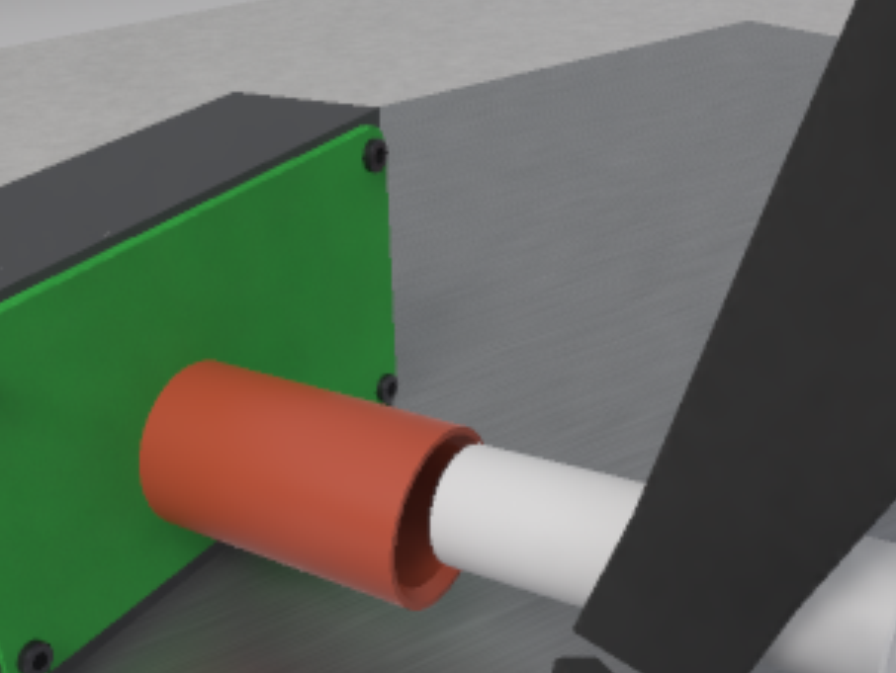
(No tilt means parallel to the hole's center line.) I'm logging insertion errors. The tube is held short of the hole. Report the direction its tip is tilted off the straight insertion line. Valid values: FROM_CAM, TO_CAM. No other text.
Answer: FROM_CAM
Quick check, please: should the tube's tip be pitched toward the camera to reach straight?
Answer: Yes
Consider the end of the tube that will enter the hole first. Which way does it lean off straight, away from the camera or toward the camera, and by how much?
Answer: Away from the camera, 4.7°
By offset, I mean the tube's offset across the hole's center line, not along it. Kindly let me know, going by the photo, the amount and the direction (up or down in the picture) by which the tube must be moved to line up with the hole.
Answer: Down, 3.3 mm
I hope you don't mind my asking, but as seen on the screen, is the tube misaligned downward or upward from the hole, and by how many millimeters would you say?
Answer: Upward, 3.3 mm
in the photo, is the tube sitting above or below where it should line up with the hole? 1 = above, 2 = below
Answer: 1
